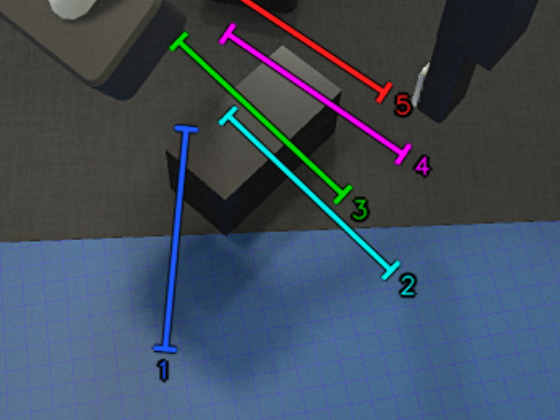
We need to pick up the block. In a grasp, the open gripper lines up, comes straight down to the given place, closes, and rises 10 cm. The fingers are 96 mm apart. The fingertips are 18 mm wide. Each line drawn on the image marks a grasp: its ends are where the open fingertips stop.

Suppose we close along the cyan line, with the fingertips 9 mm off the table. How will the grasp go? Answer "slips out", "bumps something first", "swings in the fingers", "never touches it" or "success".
success
